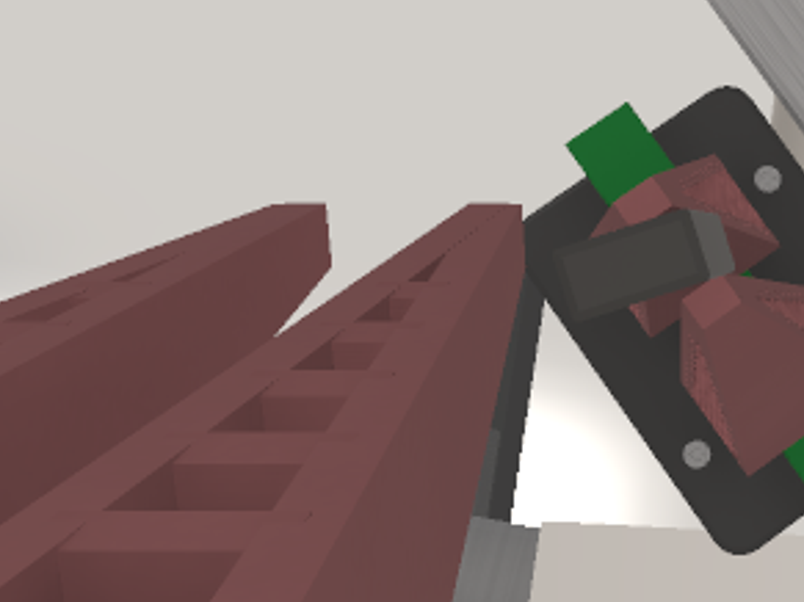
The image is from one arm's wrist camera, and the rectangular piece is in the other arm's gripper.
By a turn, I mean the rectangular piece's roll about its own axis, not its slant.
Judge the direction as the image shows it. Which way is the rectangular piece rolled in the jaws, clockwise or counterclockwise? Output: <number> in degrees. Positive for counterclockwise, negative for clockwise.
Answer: -18
